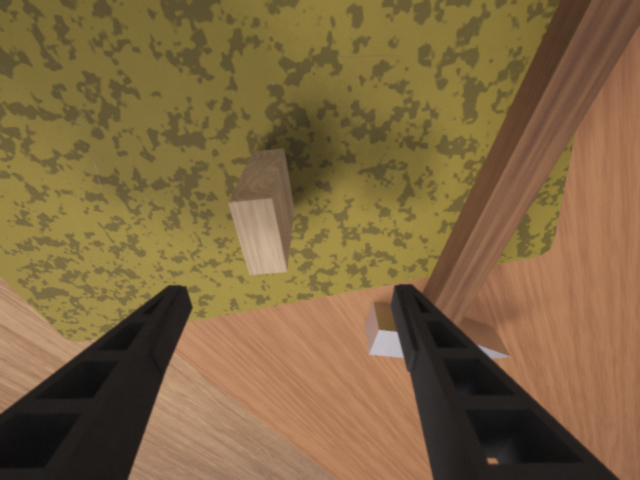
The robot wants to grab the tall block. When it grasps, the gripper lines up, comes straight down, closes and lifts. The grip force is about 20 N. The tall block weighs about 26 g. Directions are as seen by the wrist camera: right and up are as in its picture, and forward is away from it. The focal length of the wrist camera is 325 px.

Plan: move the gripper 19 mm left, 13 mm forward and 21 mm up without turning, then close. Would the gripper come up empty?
Yes

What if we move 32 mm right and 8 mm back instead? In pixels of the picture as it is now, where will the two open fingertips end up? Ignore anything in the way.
(268, 299) and (482, 298)

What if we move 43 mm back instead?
(124, 324) and (428, 323)

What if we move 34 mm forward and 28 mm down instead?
(217, 340) and (376, 339)
